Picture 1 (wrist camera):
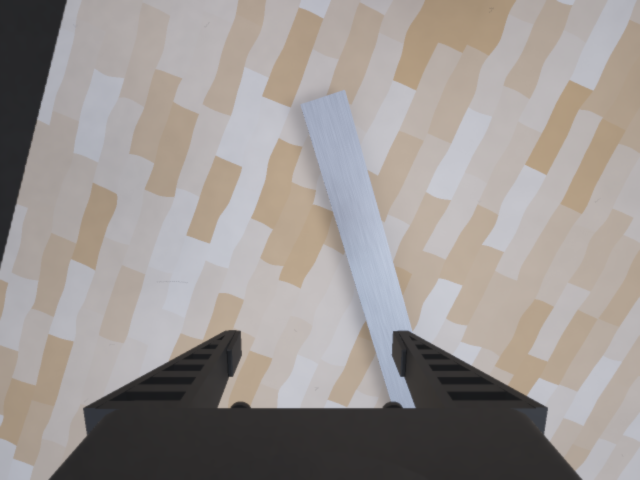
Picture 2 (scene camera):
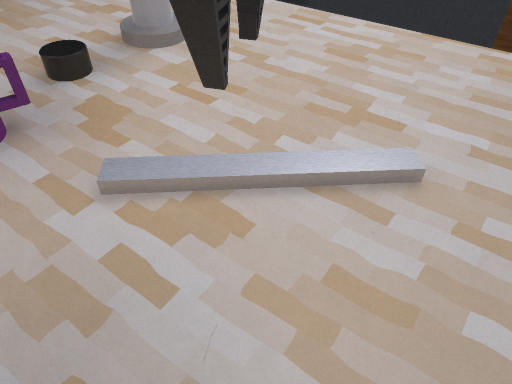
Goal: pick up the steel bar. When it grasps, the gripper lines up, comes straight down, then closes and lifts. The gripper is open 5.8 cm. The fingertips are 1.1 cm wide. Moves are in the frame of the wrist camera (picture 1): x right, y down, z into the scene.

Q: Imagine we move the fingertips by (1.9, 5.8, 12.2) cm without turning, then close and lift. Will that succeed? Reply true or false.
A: false

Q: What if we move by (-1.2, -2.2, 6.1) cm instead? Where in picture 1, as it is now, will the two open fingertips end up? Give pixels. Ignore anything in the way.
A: (245, 271) and (348, 271)

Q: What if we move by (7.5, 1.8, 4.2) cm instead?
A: (408, 354) and (522, 354)

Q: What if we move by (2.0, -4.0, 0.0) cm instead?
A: (293, 238) and (443, 238)

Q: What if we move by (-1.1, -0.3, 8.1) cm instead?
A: (253, 299) and (346, 299)
